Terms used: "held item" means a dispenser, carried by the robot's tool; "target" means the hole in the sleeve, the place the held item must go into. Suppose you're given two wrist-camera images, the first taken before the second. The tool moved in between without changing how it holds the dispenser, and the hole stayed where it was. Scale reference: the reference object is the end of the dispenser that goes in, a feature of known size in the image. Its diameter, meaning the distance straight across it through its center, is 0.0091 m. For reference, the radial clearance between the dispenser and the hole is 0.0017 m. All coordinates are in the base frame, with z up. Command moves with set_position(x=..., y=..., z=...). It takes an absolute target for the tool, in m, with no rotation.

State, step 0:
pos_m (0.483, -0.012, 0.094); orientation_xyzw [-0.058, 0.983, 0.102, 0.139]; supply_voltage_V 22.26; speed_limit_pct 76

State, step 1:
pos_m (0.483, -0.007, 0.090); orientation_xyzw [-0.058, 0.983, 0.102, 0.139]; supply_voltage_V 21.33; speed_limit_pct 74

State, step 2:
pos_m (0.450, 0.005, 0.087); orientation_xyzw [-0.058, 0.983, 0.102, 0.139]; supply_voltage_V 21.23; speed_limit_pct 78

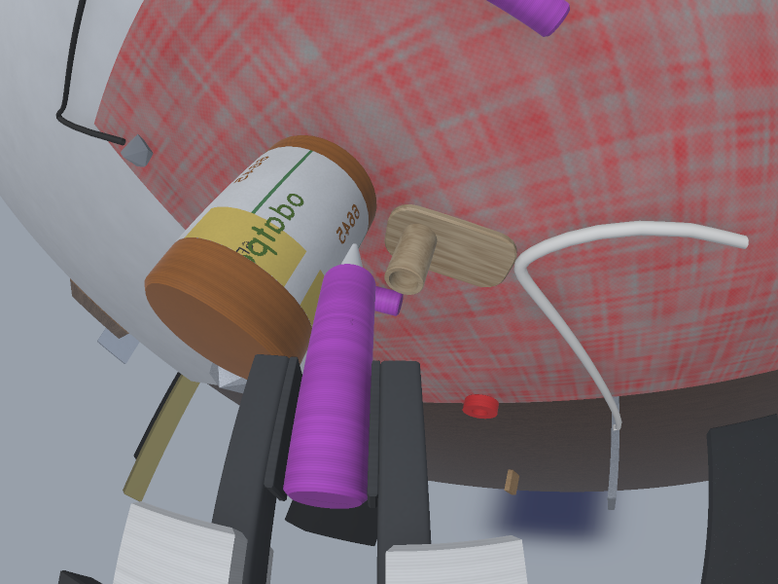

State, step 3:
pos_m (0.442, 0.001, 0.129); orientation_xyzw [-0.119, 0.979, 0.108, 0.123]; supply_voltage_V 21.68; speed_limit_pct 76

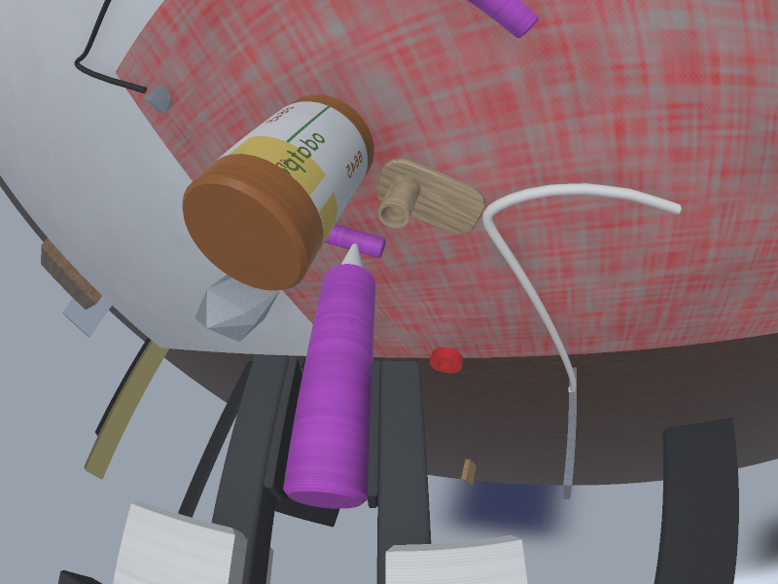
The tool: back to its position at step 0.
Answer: set_position(x=0.483, y=-0.012, z=0.094)
